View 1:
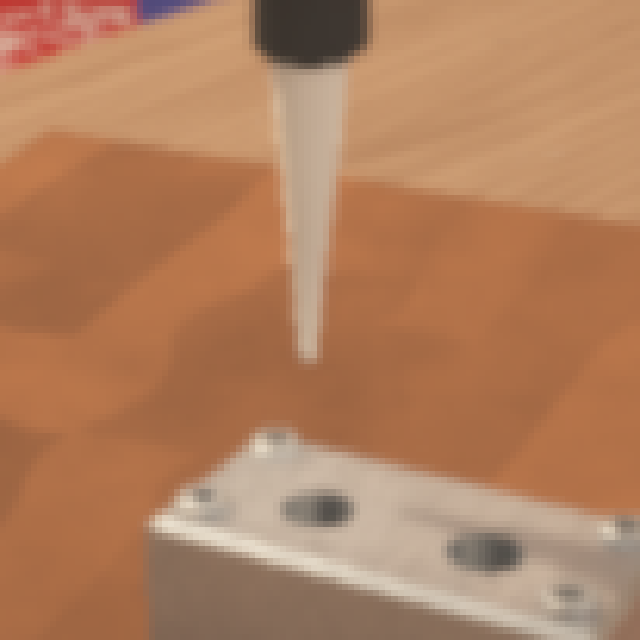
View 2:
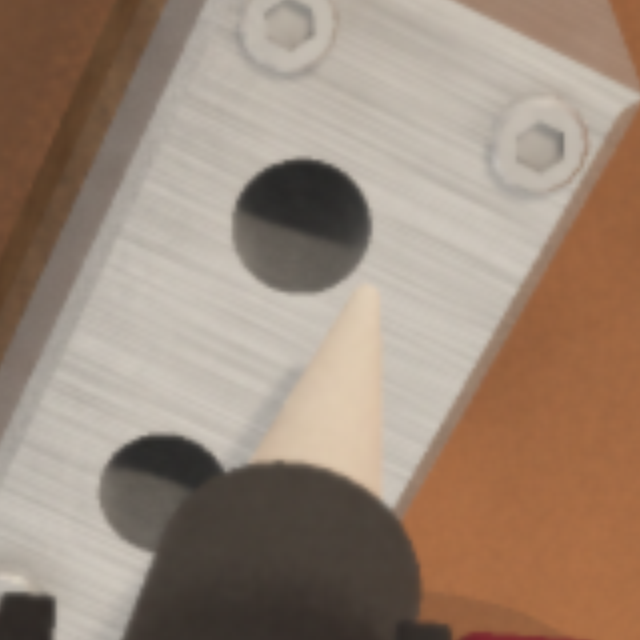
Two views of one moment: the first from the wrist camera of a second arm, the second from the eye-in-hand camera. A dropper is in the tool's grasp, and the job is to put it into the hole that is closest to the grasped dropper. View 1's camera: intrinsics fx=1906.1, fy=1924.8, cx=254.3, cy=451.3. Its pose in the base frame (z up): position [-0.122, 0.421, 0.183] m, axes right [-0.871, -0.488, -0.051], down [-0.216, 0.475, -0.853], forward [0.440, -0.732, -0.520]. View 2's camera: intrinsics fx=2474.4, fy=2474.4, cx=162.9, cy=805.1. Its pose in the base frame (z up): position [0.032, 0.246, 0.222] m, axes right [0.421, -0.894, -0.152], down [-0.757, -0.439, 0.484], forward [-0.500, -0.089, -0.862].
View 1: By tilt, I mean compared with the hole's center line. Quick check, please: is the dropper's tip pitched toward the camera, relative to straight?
No

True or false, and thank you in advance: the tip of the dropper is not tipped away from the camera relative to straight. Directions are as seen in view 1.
False

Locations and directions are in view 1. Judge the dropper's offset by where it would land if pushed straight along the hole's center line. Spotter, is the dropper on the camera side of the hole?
No
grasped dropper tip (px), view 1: x=307, y=356
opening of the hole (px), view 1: x=318, y=509
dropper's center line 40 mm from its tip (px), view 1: x=309, y=54
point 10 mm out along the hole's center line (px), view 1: x=320, y=439
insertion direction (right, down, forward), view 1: [0.00, 0.90, 0.44]
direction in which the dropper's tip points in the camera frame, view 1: [0.01, 0.85, 0.53]
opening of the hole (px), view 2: x=301, y=227
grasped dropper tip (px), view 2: x=365, y=299
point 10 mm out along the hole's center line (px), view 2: x=299, y=276
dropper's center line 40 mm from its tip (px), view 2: x=290, y=572
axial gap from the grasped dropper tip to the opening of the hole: 19.4 mm
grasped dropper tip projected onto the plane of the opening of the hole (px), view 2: x=362, y=202
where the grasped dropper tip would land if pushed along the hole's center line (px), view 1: x=305, y=493

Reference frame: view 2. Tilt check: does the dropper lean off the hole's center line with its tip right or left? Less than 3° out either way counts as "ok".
right

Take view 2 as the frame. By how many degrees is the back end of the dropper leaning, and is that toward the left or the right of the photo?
6°, toward the left.
